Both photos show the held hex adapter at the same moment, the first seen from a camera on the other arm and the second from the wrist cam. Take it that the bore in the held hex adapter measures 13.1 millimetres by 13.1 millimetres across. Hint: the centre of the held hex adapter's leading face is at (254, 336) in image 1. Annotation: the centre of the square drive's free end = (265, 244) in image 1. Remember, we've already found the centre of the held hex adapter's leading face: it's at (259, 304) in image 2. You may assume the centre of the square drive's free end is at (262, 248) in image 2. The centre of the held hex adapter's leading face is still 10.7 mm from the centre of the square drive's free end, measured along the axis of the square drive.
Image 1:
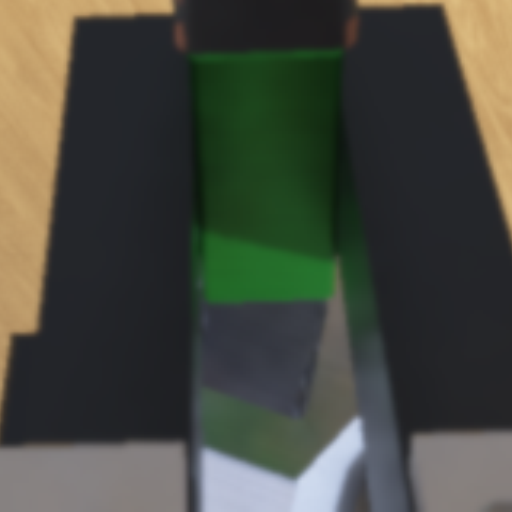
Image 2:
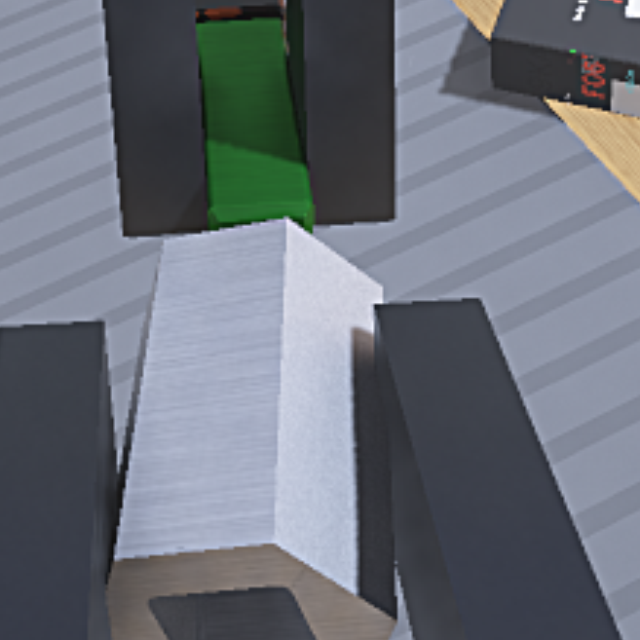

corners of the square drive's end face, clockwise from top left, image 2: (217, 220), (306, 215), (305, 275), (220, 280)
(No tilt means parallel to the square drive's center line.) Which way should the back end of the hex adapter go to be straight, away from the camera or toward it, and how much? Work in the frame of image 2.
Away from the camera, 3 degrees.
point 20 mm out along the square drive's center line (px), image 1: (266, 353)
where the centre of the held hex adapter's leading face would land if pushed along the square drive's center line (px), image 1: (253, 276)
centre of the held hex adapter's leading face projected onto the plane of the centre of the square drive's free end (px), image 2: (251, 231)
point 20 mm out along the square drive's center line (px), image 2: (280, 393)
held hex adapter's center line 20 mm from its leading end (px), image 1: (231, 445)
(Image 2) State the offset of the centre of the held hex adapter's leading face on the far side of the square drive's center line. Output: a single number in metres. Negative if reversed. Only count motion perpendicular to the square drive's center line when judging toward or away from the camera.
-0.0033
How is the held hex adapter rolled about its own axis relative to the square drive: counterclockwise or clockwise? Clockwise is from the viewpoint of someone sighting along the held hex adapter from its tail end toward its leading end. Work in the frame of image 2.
counterclockwise
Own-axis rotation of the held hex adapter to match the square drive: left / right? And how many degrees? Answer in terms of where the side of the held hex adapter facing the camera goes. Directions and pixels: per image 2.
17 deg right
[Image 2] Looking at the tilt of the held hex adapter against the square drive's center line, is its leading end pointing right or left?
right
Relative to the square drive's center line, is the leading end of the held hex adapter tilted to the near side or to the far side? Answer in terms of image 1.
far side
